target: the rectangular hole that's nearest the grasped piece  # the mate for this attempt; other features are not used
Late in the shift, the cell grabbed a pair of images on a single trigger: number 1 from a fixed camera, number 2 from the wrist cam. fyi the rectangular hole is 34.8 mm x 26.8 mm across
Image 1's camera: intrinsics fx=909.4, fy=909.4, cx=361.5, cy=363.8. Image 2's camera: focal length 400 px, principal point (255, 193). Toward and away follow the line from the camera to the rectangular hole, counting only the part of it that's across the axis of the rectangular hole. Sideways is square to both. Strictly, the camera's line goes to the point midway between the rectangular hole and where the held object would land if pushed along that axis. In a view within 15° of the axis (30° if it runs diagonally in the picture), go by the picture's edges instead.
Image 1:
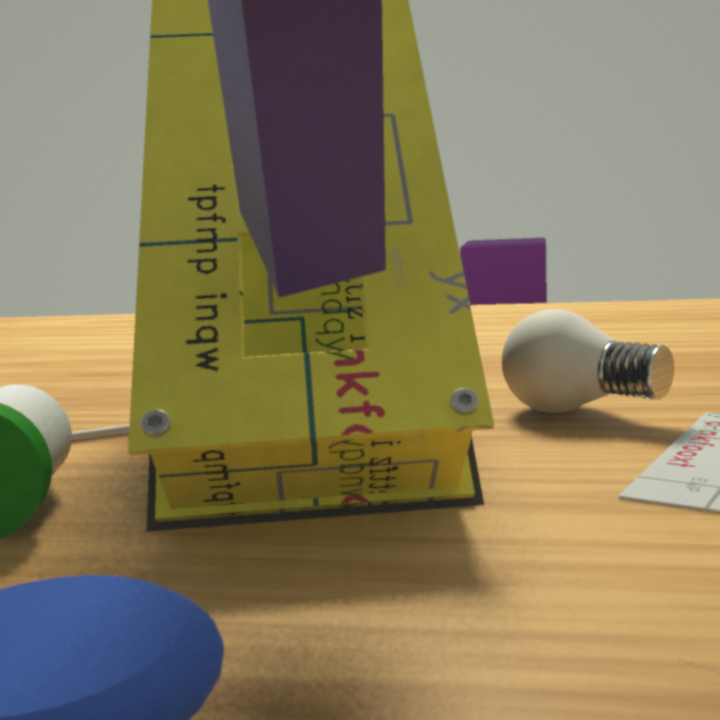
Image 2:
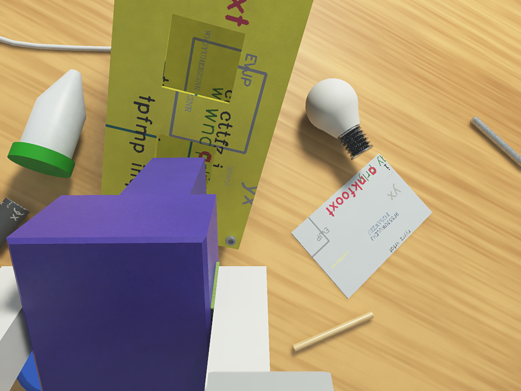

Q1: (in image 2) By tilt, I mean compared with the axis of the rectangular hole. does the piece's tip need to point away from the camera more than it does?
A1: no

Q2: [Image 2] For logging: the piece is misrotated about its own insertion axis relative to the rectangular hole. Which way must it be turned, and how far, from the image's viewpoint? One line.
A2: clockwise 14.5 degrees

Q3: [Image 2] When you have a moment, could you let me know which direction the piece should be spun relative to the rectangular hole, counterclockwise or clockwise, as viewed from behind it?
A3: Clockwise

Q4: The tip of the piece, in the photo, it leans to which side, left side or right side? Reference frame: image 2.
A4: right

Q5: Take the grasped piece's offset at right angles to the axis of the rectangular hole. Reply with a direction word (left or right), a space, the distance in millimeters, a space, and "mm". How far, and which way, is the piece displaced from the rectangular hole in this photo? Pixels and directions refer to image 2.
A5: right 2.4 mm
